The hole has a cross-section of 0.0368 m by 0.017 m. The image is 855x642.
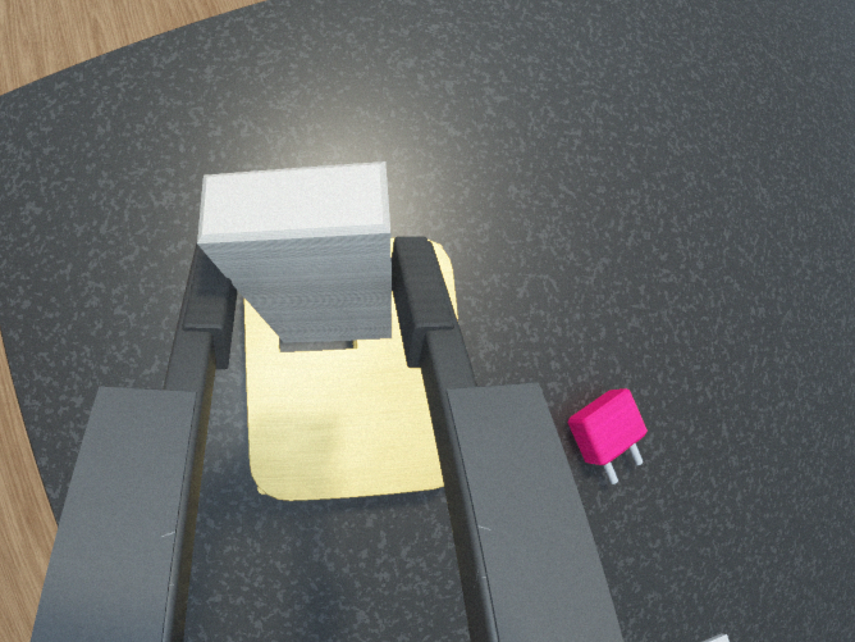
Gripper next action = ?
Tilt the held object's rear end 10° right and 6° down in the image, pivoting on its tip. Twist it 3° counterclockwise, as seen from its rear end. Move the held object 2.4 mm left and 6.5 mm up in the image. Then slide it straight in.
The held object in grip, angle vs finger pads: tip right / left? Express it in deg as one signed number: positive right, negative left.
+9
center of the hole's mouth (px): [317, 333]
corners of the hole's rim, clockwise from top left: [277, 316], [355, 313], [357, 348], [278, 352]
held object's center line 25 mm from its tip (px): [328, 298]
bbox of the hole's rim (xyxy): [277, 313, 357, 352]
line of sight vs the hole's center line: 7°
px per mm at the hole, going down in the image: 2.1
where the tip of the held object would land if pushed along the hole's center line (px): [322, 346]
